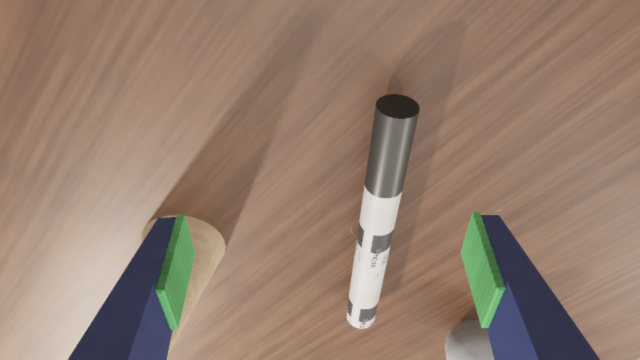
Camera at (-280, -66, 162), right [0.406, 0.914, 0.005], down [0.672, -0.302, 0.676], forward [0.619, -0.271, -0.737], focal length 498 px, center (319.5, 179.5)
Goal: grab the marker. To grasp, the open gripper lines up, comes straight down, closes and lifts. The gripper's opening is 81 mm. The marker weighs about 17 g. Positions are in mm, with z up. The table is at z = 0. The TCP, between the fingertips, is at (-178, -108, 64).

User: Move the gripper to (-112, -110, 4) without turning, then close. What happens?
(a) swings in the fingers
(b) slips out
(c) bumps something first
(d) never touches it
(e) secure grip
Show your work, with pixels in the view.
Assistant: Open fingertips: (291, 224) and (464, 222)
Their height above the table: 4 mm
Way in: clear.
The fingers overlap it by 12 mm from their tips.
Width at the pads: 16 mm
Once gripped, the pads press on it head-on.
Weight: about 17 g
Center of mass: (375, 231), 2 mm horizontally from the middle of where it's gripped
The pads can hold that.
Answer: e

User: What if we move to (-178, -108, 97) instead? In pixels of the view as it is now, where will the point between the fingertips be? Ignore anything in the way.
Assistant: (330, 331)

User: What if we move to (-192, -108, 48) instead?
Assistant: (309, 165)

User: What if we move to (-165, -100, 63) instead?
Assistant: (368, 247)

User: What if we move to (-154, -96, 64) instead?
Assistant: (393, 268)

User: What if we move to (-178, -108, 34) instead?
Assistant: (326, 165)

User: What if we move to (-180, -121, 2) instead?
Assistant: (293, 118)

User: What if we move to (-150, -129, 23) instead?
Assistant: (306, 213)
